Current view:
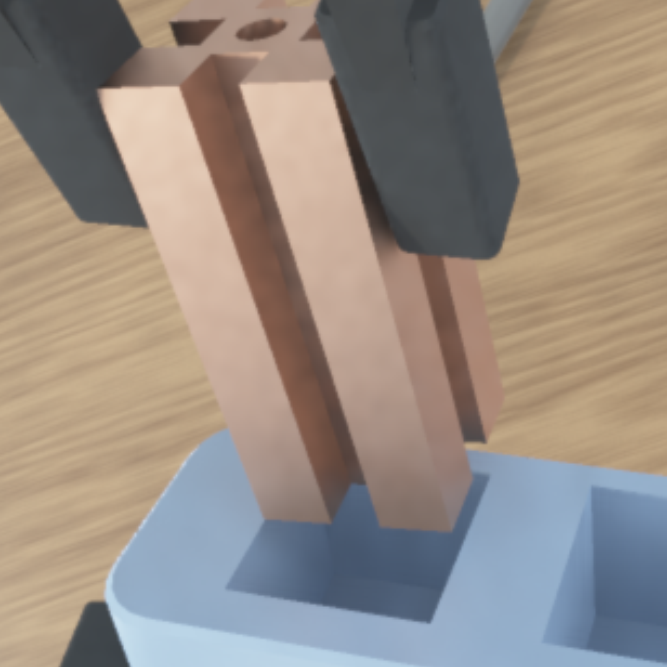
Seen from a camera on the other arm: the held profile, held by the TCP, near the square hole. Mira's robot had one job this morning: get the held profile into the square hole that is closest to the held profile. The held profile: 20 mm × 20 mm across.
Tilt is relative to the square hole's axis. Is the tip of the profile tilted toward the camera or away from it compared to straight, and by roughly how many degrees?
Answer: Toward the camera, 2°

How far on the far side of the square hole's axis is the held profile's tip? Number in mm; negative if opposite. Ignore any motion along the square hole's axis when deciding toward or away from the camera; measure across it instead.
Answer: 7.3

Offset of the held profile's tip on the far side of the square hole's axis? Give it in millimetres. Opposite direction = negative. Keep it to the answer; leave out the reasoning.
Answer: 7.3

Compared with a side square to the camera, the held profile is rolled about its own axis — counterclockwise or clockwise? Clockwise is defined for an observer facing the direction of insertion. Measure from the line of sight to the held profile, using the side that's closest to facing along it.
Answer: Clockwise

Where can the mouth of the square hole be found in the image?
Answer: (364, 527)

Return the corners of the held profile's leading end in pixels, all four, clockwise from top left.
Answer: (335, 390), (505, 397), (451, 532), (263, 519)

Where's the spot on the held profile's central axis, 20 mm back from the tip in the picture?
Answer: (342, 300)

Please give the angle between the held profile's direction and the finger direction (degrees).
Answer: 20

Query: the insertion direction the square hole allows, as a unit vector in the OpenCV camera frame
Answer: [0.05, 0.80, 0.60]

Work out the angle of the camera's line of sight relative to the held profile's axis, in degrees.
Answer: 50

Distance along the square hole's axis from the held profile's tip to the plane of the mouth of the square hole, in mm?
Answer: 2.3 mm

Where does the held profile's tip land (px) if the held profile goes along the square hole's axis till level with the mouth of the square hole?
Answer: (391, 472)
